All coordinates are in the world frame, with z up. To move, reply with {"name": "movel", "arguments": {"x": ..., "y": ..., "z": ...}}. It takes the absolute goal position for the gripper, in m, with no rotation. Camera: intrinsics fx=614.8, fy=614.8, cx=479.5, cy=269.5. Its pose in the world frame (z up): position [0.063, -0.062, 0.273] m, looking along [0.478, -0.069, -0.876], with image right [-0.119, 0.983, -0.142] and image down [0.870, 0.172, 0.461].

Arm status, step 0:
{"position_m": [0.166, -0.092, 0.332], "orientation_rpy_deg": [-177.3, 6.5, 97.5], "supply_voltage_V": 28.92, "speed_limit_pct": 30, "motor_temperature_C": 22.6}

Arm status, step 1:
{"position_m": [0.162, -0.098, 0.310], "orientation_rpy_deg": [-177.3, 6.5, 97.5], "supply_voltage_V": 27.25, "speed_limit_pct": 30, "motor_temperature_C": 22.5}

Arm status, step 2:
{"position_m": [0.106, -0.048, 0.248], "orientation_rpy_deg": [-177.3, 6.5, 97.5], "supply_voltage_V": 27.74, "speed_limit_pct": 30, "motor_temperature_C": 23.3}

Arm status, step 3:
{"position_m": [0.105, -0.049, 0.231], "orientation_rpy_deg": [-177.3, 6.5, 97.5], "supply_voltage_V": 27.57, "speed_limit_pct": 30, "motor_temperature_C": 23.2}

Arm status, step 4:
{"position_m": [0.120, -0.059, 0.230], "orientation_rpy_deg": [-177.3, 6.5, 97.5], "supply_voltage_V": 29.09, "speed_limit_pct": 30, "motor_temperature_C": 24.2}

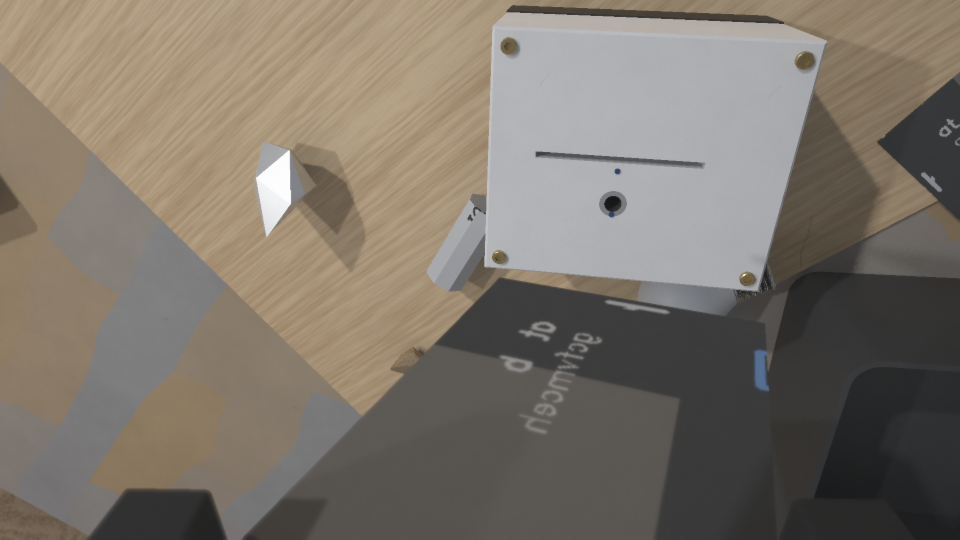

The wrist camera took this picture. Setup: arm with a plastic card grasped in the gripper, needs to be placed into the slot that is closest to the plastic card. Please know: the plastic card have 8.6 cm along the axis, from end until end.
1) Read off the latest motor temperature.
24.2 C
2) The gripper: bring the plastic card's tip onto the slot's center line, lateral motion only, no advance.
{"name": "movel", "arguments": {"x": 0.118, "y": -0.055, "z": 0.230}}
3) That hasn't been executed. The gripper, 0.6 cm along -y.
{"name": "movel", "arguments": {"x": 0.120, "y": -0.065, "z": 0.230}}
